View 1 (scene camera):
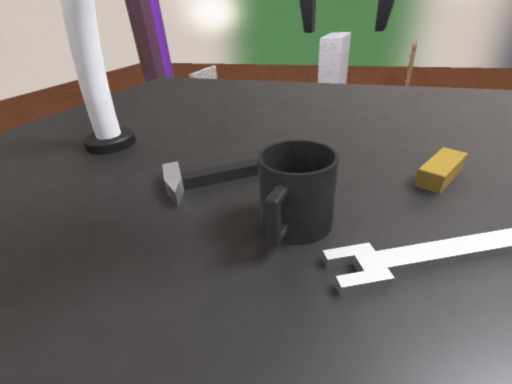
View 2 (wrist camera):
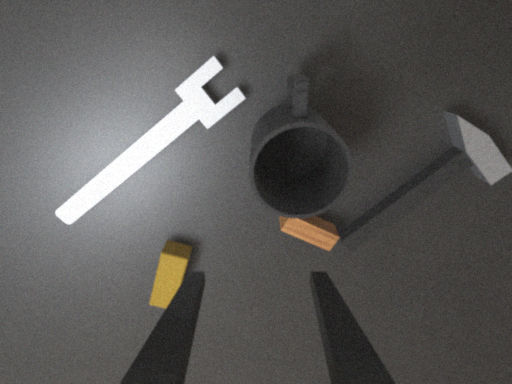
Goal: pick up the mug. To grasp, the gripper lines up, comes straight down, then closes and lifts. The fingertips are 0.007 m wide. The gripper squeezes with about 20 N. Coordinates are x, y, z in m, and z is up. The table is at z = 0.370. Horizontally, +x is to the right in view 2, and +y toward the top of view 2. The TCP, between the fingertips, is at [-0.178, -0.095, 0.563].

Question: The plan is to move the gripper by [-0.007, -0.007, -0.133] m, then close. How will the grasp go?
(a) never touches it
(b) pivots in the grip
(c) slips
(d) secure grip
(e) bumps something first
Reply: d

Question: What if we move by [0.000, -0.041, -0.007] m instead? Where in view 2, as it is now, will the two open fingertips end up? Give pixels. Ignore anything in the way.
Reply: [212, 326] and [302, 326]

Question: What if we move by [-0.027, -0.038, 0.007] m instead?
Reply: [153, 345] and [250, 345]
